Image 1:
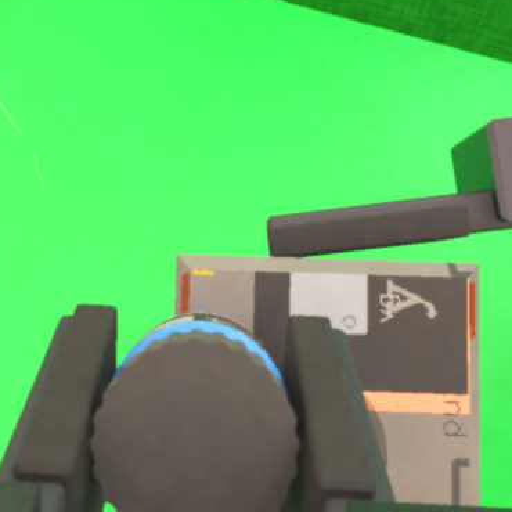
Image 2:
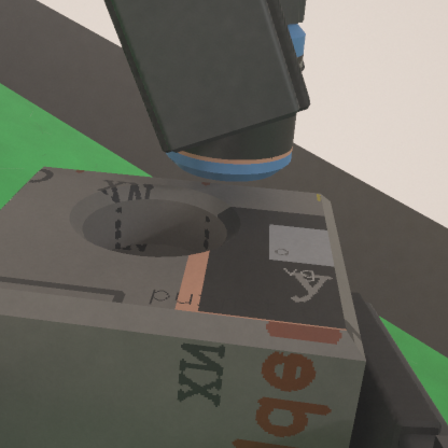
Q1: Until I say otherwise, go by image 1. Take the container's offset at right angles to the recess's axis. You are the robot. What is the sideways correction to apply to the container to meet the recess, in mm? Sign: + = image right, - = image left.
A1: +14.5 mm
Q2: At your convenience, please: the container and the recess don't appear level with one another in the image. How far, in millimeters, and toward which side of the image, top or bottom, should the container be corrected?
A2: Toward the bottom, 10.5 mm
